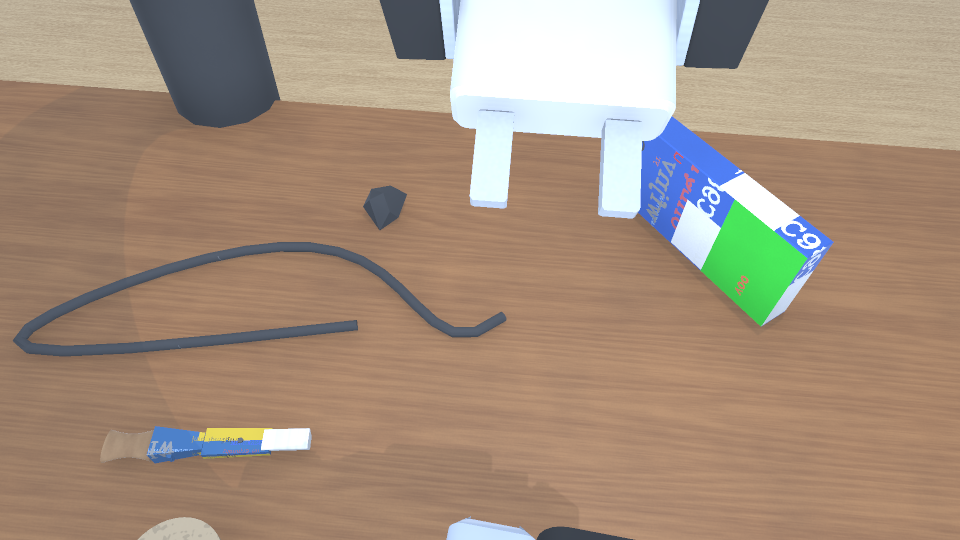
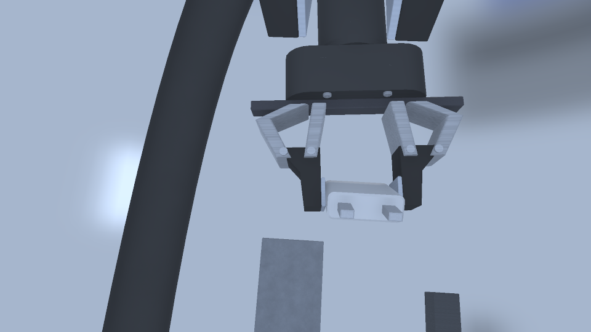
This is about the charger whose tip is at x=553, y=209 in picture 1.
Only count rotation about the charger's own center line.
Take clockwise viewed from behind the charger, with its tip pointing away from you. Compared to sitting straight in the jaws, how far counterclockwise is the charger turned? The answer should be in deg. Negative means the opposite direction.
+4
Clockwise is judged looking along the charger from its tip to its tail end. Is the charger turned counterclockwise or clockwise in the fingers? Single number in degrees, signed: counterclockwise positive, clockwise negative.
-4
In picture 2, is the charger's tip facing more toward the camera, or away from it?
Toward
